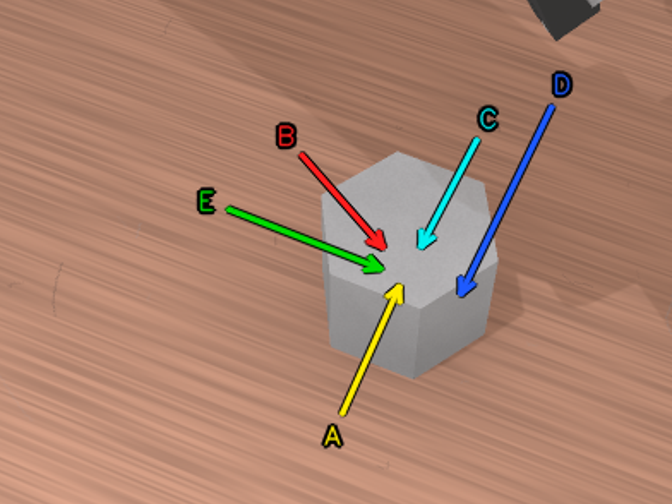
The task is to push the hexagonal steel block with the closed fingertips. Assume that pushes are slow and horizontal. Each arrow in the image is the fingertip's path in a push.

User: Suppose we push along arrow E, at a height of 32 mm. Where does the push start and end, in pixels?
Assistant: From (228, 209) to (380, 268)

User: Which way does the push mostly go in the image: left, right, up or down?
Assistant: right

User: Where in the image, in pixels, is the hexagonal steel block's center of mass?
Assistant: (405, 266)

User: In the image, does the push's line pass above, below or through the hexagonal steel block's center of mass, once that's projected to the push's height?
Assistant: Below it

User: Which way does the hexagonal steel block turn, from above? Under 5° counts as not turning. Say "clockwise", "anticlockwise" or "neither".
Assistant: anticlockwise
